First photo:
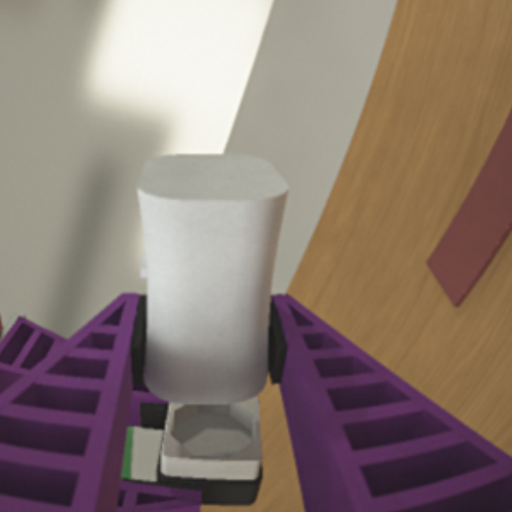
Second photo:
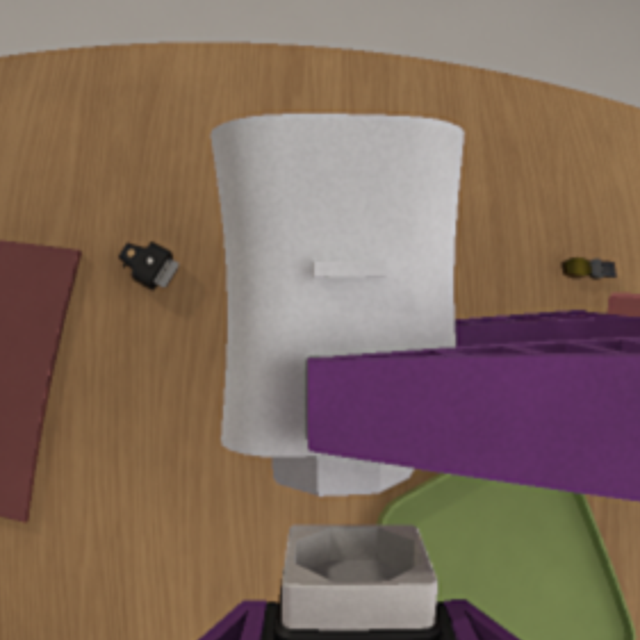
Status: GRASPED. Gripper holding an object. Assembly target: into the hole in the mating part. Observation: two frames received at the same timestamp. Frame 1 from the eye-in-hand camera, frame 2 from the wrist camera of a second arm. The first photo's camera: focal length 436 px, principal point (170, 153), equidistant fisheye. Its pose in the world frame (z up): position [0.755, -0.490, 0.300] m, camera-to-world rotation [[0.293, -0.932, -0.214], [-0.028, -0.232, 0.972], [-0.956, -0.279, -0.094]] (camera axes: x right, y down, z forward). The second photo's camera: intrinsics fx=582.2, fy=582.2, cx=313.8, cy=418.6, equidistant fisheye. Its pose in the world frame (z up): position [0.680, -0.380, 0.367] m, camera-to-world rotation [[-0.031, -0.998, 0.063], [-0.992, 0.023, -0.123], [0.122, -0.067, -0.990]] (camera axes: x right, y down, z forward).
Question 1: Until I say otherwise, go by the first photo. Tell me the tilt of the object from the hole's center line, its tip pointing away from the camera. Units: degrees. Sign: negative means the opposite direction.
-1
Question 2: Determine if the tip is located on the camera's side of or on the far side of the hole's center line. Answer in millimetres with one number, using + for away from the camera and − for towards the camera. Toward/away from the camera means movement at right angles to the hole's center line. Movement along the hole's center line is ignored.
3.6
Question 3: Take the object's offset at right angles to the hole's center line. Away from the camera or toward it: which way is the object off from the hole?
away
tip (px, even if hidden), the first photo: (203, 374)
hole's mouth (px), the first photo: (213, 425)
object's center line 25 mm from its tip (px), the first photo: (206, 300)
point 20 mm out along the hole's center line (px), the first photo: (218, 378)
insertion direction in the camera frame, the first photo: [-0.01, 0.97, 0.23]
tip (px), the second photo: (340, 471)
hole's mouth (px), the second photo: (357, 551)
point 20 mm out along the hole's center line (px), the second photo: (360, 454)
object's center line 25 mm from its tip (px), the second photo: (339, 332)
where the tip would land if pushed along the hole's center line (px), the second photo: (338, 561)
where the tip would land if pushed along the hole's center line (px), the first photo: (200, 415)
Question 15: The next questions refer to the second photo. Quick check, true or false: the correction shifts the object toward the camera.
False
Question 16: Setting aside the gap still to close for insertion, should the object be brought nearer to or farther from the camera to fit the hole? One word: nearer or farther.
farther
